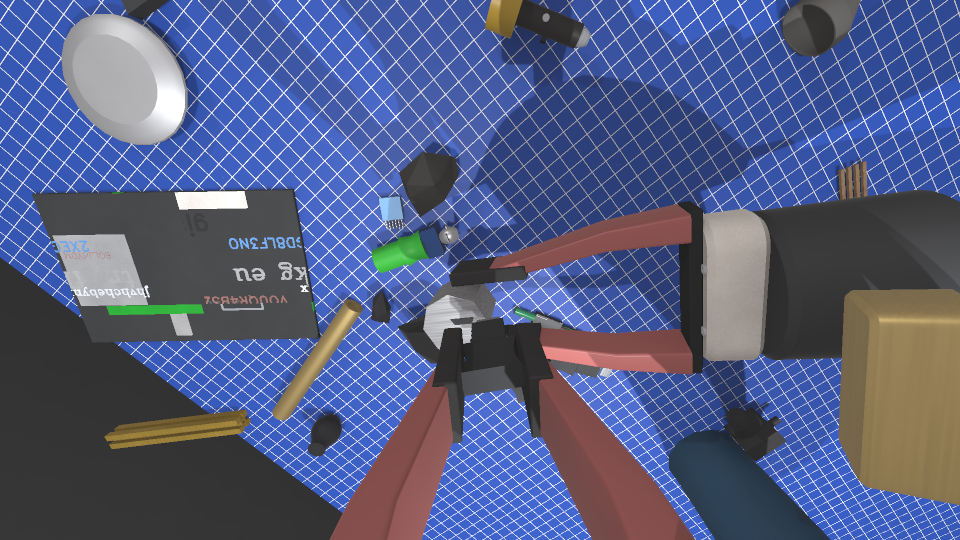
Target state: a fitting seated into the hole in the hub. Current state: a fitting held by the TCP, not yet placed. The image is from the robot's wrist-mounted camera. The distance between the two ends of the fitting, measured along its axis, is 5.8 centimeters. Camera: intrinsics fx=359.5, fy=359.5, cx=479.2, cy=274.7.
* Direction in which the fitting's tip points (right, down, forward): [-0.01, -0.28, 0.96]
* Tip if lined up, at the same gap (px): (461,323)
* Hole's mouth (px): (462,321)
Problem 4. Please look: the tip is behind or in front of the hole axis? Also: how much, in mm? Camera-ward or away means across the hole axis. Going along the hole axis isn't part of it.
8.5 mm in front
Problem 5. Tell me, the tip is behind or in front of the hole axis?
In front
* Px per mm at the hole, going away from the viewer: 1.5
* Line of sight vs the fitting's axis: 23°
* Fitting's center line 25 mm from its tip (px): (489,341)
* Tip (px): (488,320)
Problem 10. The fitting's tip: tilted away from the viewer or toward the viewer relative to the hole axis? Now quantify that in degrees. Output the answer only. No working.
9° away
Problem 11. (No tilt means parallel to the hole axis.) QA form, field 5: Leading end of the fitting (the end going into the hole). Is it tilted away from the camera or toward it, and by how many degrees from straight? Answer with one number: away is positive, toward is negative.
9°
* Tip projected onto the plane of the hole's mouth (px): (489,317)
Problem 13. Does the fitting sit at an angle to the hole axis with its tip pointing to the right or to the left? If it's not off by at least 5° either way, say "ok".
Left
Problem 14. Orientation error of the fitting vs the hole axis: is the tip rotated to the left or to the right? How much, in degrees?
8° left
